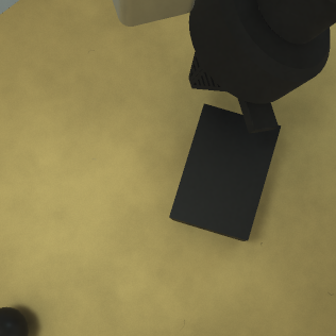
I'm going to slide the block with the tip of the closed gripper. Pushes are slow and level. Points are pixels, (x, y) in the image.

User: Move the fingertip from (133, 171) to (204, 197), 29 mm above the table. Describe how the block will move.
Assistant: It slides, and turns counterclockwise by about 35° (seen from above).
